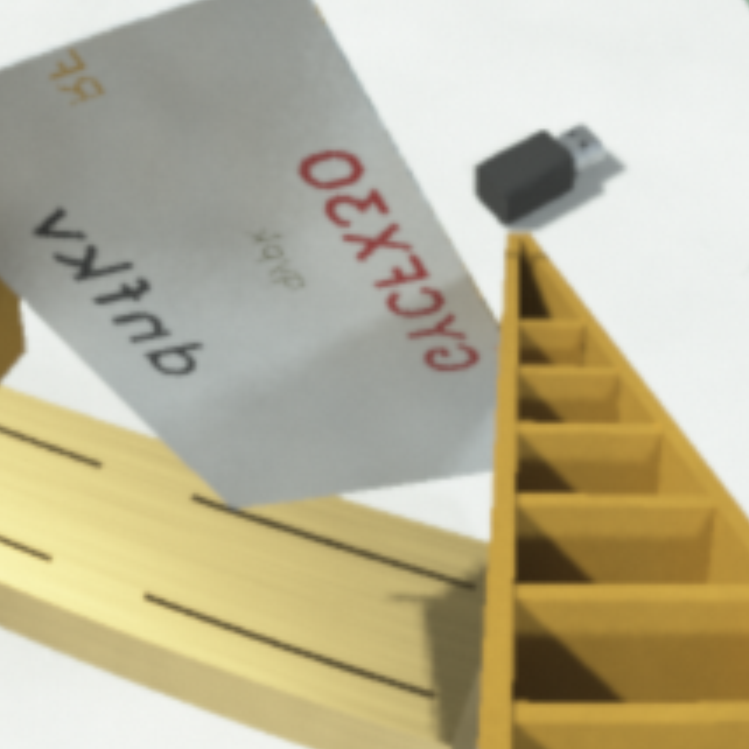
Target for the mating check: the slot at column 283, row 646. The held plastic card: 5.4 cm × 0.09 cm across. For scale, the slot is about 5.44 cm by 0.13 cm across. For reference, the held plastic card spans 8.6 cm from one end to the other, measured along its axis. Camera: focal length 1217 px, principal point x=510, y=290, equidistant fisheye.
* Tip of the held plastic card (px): x=394, y=484
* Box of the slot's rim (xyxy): [147, 594, 430, 697]
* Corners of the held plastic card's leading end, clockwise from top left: x=242, y=503, x=565, y=456, x=565, y=461, x=241, y=508
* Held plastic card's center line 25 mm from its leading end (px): x=317, y=391
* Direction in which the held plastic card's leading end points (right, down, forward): [0.33, 0.60, 0.73]
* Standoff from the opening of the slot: 39 mm
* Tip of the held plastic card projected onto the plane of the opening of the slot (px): x=411, y=590

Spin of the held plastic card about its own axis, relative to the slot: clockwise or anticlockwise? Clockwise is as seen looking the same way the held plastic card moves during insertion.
Anticlockwise

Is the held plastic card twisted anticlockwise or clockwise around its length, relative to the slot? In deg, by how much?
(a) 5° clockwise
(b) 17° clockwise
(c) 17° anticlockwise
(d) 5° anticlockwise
c

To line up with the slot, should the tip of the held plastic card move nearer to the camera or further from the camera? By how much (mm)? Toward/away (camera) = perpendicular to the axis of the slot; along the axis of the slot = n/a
Nearer, 3 mm

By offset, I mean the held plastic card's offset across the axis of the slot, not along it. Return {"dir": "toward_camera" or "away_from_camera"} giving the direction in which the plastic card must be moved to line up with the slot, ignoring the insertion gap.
{"dir": "toward_camera"}

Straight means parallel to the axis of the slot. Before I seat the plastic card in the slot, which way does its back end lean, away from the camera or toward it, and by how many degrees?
Away from the camera, by 9 degrees.

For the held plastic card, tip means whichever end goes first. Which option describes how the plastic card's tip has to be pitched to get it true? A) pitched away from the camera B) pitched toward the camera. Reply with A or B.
A

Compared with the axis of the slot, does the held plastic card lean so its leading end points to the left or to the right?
Right

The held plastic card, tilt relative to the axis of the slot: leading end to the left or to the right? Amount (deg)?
Right, 18°
